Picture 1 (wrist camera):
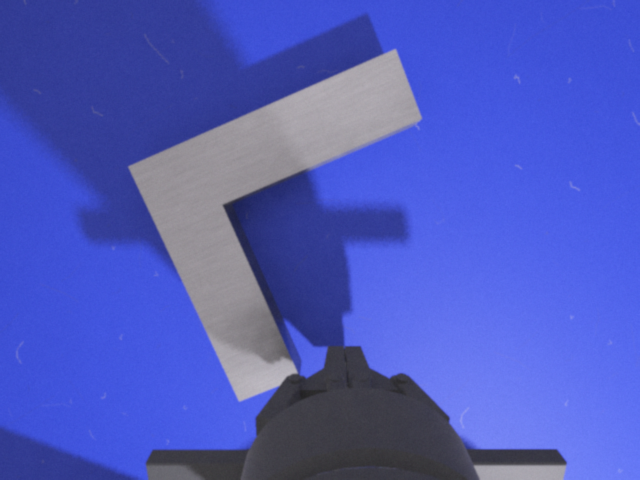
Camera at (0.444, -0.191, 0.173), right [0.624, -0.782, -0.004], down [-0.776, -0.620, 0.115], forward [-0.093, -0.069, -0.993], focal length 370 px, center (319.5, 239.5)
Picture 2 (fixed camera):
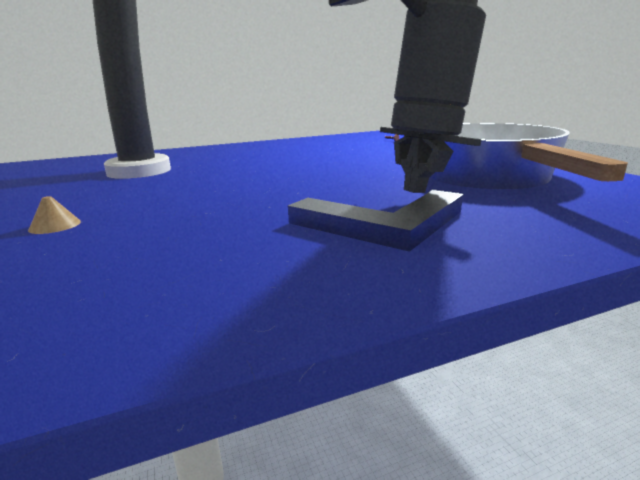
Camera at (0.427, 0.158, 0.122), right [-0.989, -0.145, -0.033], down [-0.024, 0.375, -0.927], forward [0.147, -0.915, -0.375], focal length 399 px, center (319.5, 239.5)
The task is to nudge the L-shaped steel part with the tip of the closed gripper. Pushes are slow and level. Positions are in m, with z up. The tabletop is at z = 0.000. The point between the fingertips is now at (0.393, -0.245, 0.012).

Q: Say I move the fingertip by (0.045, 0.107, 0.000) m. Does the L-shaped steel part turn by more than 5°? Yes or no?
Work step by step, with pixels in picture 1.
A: The push goes from (344, 361) to (214, 131).
In picture 1, it goes mostly up.
The center of mass is at (259, 211).
The push's line passes through the center of mass.
Pushing up, through the center of mass, slides it with almost no turn.
Answer: No
